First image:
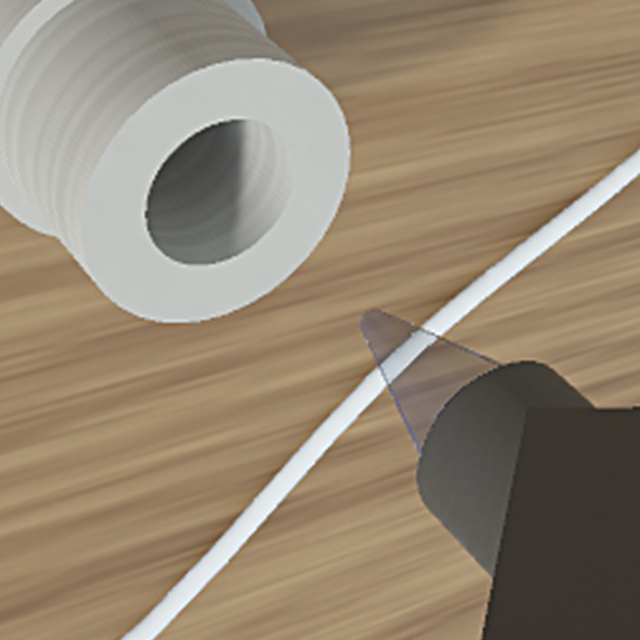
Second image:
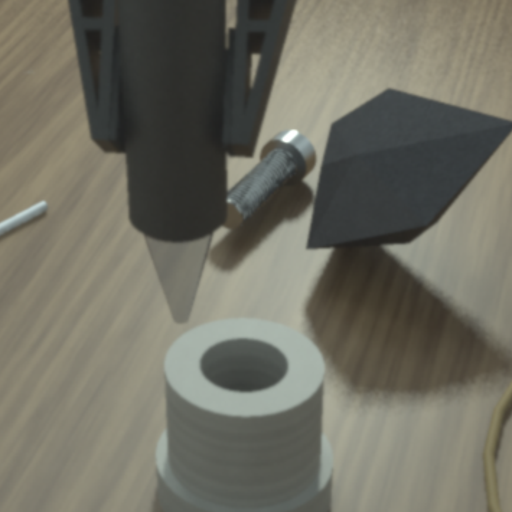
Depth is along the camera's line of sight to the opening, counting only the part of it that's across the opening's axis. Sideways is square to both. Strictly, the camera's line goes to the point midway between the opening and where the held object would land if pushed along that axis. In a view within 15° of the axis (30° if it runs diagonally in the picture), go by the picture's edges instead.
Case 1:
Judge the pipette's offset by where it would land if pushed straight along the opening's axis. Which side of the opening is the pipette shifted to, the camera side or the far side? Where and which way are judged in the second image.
The camera side, 5.7 mm.
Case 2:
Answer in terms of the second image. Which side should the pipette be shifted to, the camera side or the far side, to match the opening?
The far side, 5.7 mm.
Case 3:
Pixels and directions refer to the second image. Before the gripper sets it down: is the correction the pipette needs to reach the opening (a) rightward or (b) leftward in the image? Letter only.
a
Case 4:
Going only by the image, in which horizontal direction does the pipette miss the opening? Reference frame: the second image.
Leftward
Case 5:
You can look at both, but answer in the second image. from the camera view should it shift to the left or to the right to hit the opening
to the right
